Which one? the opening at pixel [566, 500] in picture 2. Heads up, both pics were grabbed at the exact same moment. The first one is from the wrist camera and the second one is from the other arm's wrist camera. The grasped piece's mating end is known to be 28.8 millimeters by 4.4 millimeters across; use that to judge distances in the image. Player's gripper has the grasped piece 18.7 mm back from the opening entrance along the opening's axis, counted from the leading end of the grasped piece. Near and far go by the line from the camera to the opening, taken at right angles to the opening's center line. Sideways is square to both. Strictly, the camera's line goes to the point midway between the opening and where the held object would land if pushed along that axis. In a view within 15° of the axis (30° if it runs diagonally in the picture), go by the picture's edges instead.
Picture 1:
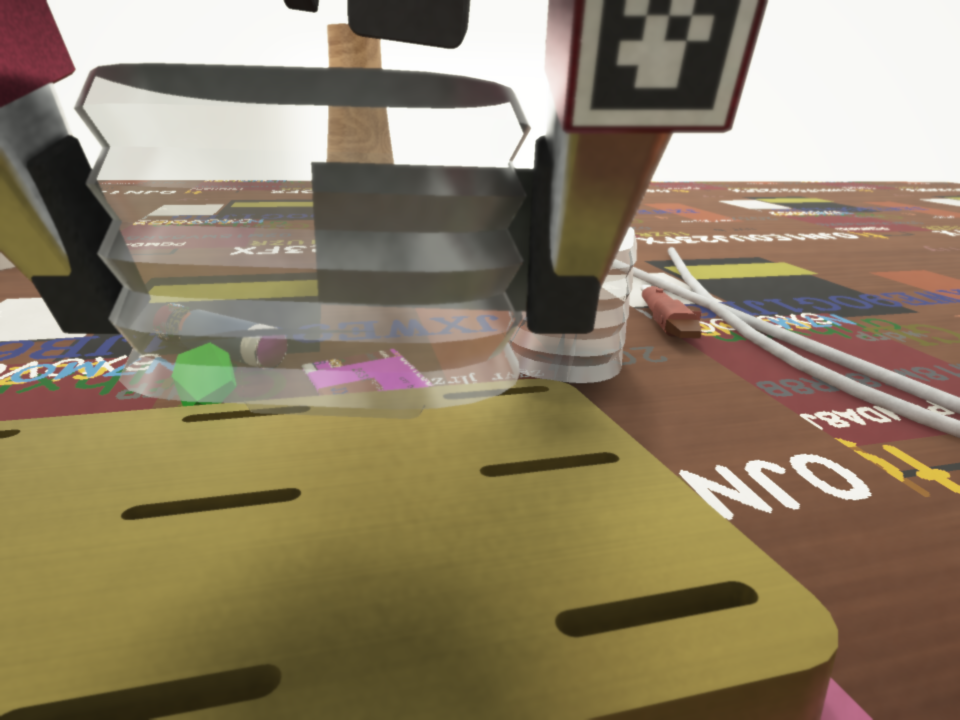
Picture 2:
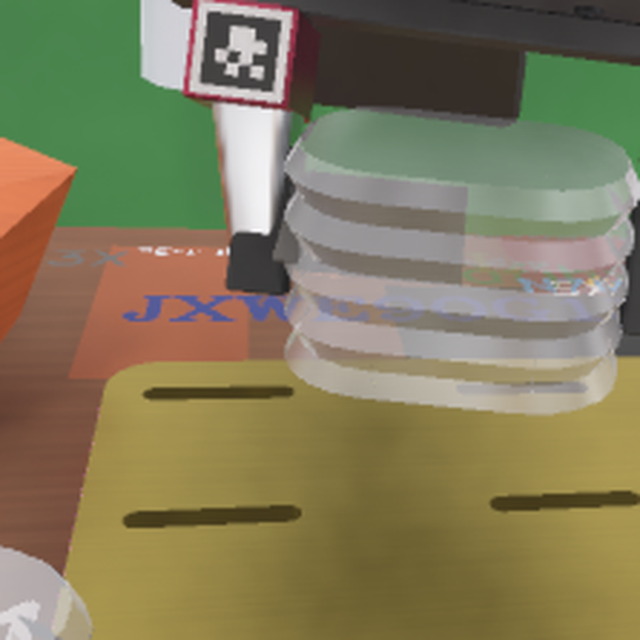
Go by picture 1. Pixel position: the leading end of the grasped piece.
[335, 410]
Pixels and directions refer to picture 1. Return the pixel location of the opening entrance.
[214, 503]
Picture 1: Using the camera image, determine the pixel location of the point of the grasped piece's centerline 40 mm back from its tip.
[321, 144]
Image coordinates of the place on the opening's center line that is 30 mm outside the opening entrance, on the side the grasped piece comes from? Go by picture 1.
[188, 337]
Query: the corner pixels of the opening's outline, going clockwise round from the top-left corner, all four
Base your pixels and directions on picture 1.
[128, 506], [300, 486], [298, 500], [118, 521]
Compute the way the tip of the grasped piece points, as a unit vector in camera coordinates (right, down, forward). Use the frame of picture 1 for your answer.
[-0.03, 0.95, 0.30]
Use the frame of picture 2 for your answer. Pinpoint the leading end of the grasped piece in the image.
[451, 392]
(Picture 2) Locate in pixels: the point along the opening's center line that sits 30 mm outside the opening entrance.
[587, 358]
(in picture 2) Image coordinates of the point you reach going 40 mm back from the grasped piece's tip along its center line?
[465, 185]
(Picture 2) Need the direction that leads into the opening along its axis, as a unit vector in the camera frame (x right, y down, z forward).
[-0.13, 0.91, 0.39]
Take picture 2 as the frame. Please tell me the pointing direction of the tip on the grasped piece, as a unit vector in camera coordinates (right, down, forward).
[-0.11, 0.91, 0.39]
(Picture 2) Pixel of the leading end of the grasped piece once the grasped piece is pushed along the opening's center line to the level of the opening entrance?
[443, 479]
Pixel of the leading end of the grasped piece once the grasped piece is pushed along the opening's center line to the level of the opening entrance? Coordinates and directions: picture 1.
[343, 512]
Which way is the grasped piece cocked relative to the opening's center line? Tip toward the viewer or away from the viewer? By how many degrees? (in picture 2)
0°
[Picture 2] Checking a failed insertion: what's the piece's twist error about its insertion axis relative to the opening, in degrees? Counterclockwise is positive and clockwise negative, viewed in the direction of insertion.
-16°
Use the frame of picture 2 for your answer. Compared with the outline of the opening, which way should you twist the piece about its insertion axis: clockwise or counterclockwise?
Twist it counterclockwise.
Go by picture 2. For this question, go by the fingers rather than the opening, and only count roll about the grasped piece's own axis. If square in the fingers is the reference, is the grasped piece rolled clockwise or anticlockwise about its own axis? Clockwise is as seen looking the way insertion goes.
Clockwise
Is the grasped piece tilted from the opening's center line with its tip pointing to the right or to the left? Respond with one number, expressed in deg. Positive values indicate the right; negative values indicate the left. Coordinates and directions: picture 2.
1
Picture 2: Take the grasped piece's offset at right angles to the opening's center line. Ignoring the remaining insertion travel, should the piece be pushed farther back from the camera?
No.
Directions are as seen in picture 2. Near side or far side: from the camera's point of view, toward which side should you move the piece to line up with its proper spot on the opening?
Near side
